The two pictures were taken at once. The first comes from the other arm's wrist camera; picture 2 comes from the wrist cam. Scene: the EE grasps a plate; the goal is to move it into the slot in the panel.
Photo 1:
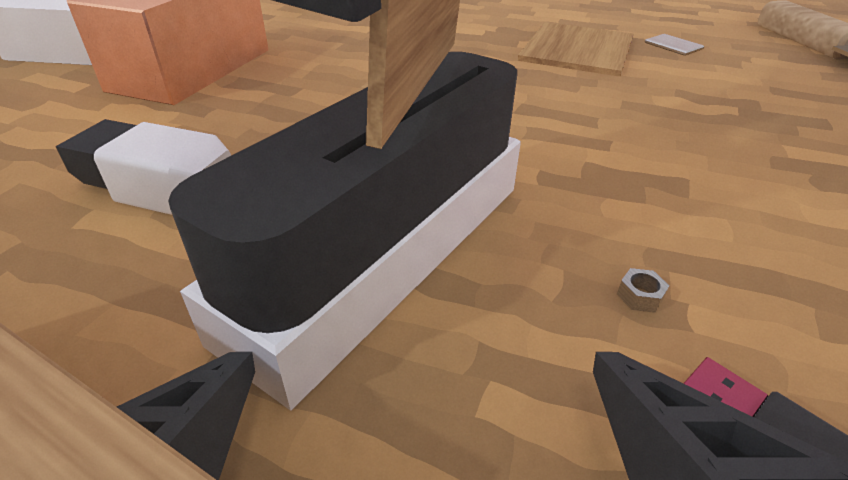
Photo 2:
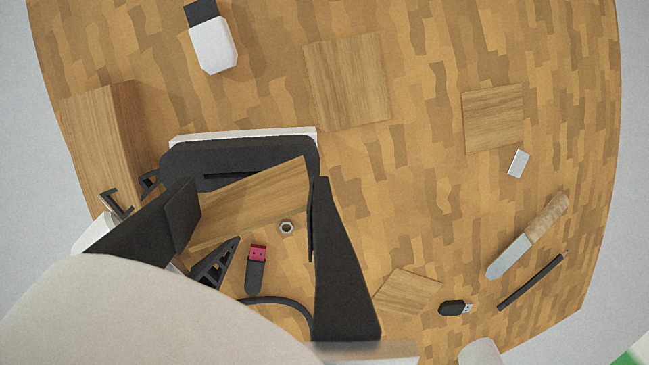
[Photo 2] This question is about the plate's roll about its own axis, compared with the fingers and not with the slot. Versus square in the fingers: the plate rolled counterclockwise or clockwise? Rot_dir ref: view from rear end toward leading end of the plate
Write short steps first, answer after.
Across its leading end, its midline runs from (207, 195) to (303, 157)
Square in the fingers, that would run from (201, 181) to (307, 173)
So it's rolled about 19° counterclockwise
So: Counterclockwise
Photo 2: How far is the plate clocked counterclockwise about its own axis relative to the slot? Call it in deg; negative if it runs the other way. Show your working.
Across its leading end, its midline runs from (207, 195) to (303, 157)
Matched to the slot, that would run from (201, 180) to (307, 173)
So it's rolled about 19° counterclockwise
So: 19
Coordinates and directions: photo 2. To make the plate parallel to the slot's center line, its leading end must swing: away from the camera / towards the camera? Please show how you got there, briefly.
Leading end at (253, 177)
30 mm back along its center line: (250, 205)
If it were straight, that would be at (247, 201)
The difference has a component of 3.6 px away from the camera
At about 1.93 px/mm, that's 3.6 / 1.93 = 1.9 mm
Its rear end leans asin(1.9 / 30) = 4° that way, so its leading end points towards the camera
So: Away
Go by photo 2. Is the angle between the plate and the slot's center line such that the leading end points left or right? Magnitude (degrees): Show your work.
Leading end at (253, 177)
30 mm back along its center line: (250, 205)
If it were straight, that would be at (247, 201)
The difference has a component of 3.9 px right
At about 2.16 px/mm, that's 3.9 / 2.16 = 1.8 mm
Its rear end leans asin(1.8 / 30) = 3° that way, so its leading end points left
So: 3 degrees left
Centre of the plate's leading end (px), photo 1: (418, 85)
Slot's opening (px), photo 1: (418, 105)
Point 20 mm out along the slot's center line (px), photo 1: (419, 12)
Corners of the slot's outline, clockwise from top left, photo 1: (321, 157), (478, 65), (489, 68), (334, 163)
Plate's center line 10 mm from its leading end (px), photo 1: (423, 39)
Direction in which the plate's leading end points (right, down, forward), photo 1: [-0.10, 0.76, 0.64]
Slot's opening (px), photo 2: (254, 174)
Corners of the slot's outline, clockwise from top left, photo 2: (203, 174), (307, 168), (307, 174), (204, 179)
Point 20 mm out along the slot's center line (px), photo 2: (250, 188)
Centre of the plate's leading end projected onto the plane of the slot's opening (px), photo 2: (254, 173)
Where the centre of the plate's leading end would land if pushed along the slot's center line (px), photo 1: (418, 105)
